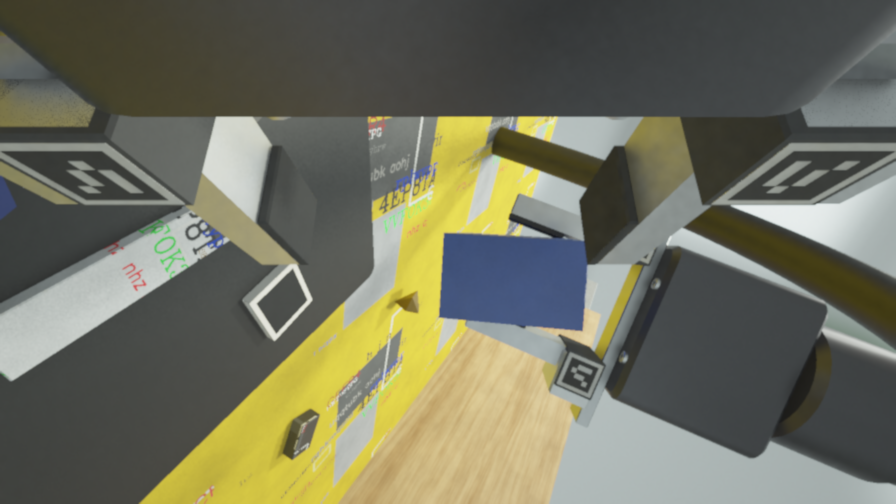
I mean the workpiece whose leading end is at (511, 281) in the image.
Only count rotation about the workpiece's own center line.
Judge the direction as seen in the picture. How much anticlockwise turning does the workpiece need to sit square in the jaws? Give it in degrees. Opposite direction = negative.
-18
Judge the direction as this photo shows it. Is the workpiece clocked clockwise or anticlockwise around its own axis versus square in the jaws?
Anticlockwise
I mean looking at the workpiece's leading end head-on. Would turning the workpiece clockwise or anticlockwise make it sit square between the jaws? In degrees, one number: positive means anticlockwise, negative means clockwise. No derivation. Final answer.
-18
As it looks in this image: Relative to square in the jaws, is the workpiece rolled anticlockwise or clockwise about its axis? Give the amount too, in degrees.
Anticlockwise, 18°
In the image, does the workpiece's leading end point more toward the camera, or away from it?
Toward
